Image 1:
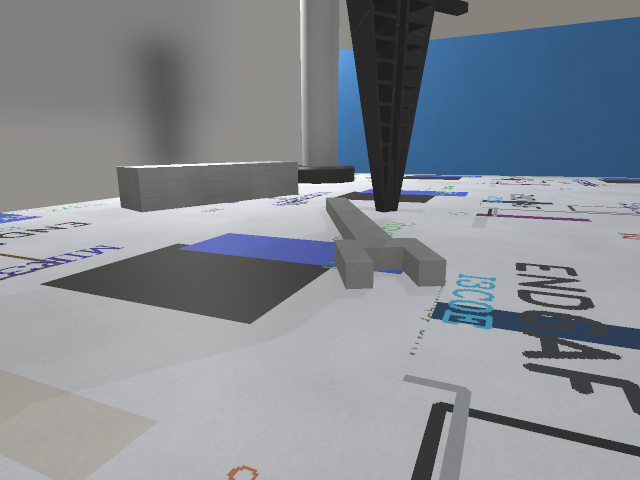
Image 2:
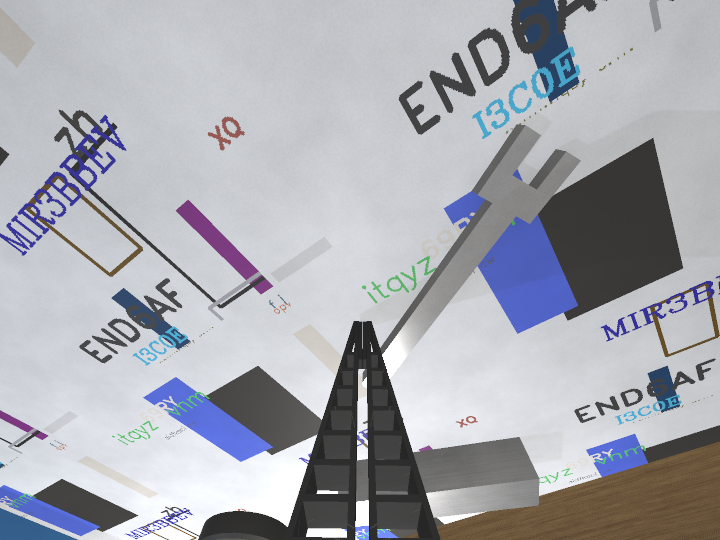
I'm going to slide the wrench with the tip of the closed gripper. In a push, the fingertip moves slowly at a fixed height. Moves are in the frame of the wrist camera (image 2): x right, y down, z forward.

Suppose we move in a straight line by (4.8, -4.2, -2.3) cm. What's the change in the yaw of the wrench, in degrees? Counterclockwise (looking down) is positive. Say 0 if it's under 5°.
0

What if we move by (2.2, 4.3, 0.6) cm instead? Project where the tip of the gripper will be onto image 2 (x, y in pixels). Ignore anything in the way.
(397, 394)

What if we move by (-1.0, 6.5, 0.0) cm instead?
(346, 434)

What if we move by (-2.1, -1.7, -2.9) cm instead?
(320, 303)

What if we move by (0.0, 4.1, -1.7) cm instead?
(362, 408)
